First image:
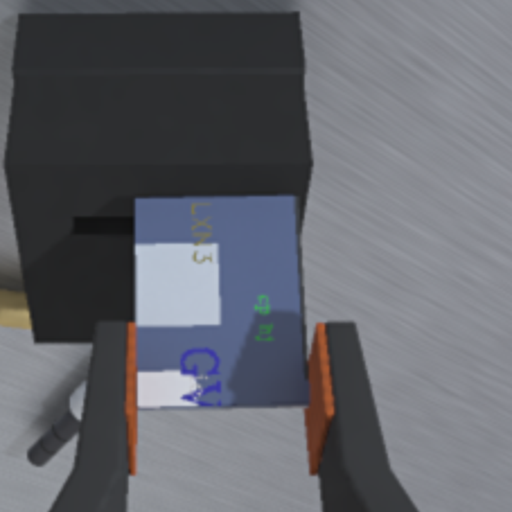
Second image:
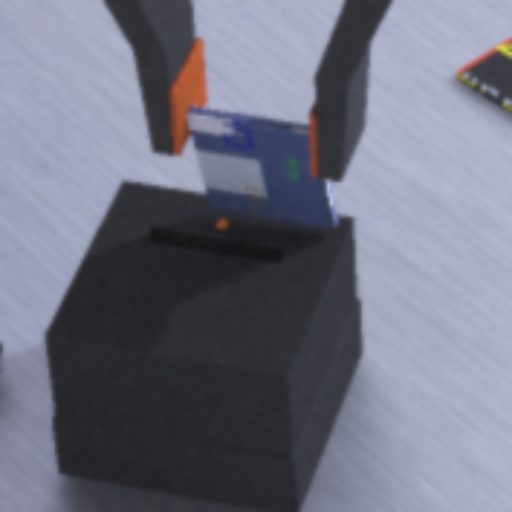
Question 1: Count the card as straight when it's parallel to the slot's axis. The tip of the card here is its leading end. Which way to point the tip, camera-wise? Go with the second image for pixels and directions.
Toward the camera.

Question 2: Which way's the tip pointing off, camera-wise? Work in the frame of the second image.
Away from the camera.

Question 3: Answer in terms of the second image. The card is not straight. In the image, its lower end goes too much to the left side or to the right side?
right

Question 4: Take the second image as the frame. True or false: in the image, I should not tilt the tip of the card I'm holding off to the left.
False

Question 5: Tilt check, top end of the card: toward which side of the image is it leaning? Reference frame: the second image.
Left

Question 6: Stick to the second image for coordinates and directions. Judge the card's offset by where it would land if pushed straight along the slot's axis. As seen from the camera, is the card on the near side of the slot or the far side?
far

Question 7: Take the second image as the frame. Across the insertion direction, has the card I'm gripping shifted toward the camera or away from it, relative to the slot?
It has shifted away from the camera.

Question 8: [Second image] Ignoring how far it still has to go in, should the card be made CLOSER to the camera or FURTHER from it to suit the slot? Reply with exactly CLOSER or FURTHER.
CLOSER

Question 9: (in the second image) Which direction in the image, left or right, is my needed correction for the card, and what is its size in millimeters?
Left, 11.3 mm

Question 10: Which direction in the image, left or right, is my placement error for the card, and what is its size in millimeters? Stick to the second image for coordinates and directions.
Right, 11.3 mm
